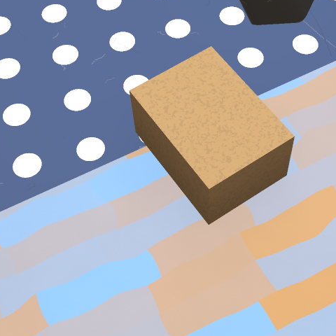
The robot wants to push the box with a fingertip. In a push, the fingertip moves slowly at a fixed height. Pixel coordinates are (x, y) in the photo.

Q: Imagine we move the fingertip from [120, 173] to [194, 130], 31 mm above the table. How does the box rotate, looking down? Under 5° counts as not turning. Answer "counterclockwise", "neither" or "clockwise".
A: neither
